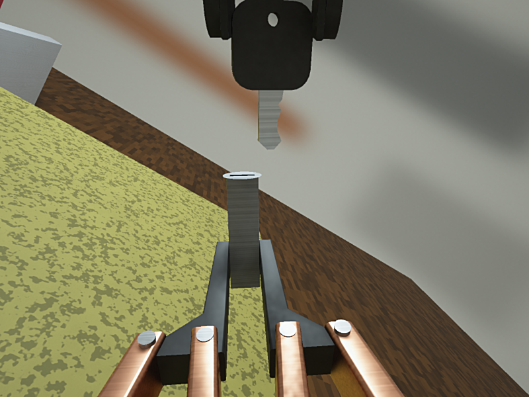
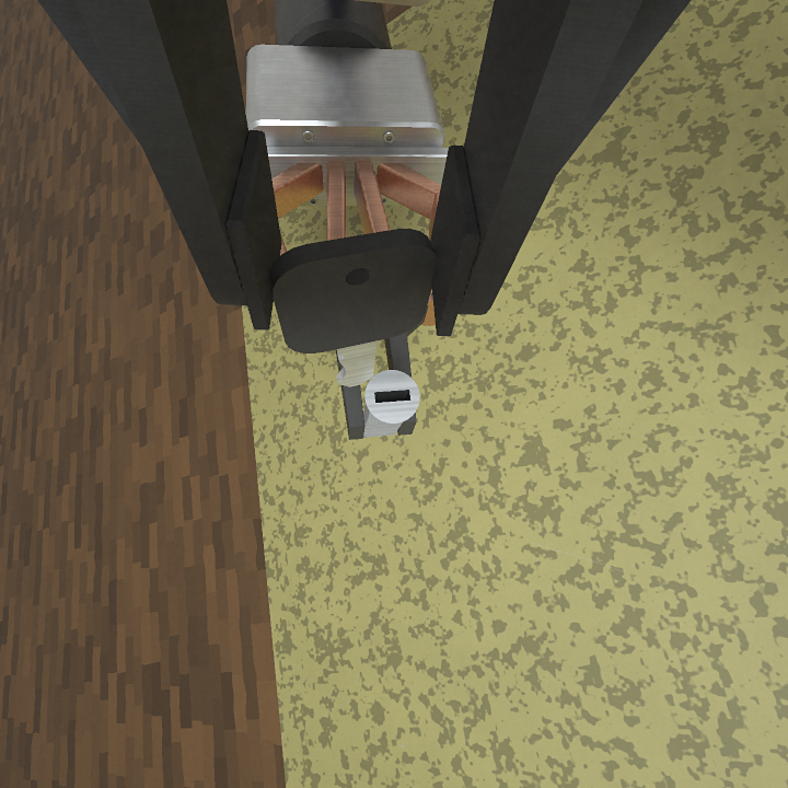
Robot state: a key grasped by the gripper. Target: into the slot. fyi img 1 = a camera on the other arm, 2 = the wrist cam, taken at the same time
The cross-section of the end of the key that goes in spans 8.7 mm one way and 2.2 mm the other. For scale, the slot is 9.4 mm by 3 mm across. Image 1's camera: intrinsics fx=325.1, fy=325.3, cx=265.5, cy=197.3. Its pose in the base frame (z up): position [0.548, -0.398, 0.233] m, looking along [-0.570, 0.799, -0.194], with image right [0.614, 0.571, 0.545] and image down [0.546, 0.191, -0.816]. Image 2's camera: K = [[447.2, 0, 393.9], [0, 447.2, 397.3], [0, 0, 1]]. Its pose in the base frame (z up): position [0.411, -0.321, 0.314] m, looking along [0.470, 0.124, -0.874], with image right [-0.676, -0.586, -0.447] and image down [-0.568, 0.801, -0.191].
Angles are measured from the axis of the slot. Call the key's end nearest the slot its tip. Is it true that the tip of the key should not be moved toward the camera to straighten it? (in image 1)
No
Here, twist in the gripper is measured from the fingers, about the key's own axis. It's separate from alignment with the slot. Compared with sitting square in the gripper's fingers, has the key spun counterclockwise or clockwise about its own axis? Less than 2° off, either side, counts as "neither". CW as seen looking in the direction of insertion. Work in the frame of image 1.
Counterclockwise
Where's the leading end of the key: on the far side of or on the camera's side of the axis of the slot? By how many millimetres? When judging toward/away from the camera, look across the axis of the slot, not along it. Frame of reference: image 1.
Camera's side, 1.3 mm
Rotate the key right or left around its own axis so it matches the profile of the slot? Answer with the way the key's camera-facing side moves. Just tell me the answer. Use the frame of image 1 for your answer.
Left
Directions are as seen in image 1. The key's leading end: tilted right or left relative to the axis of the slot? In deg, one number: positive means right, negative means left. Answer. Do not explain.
-1
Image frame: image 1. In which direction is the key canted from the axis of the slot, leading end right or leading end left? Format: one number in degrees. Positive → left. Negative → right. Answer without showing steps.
1
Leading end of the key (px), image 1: (269, 148)
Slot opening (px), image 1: (242, 175)
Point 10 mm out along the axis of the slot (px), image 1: (241, 148)
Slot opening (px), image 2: (392, 396)
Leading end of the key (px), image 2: (354, 381)
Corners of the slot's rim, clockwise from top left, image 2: (374, 392), (409, 389), (410, 400), (375, 403)
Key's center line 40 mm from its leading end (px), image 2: (355, 276)
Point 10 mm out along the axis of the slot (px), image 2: (397, 385)
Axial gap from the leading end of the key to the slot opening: 10.0 mm
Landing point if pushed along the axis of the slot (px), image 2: (352, 392)
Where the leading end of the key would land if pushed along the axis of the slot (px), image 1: (269, 175)
